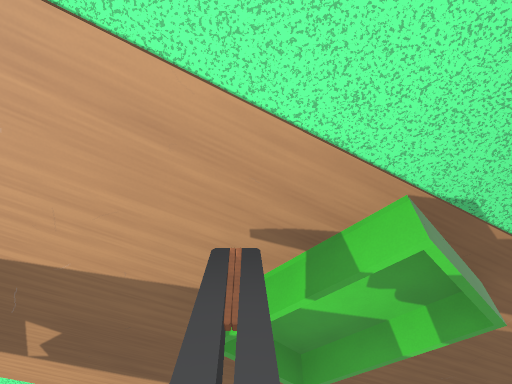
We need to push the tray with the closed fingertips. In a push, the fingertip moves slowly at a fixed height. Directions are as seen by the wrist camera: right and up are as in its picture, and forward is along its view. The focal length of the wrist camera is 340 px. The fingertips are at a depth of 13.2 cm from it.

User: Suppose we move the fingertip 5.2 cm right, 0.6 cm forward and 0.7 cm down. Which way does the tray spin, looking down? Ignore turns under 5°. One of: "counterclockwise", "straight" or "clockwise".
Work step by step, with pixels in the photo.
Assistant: The push goes from [236, 251] to [365, 266].
In the photo, it goes mostly right.
The center of mass is at [342, 306]. Projected to the push's height, it's at [344, 316].
The push's line passes above the center of mass.
Pushing right, above the center of mass, turns it clockwise.
Answer: clockwise

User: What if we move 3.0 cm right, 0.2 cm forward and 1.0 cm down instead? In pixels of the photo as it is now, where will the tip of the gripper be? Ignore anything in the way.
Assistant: [311, 276]
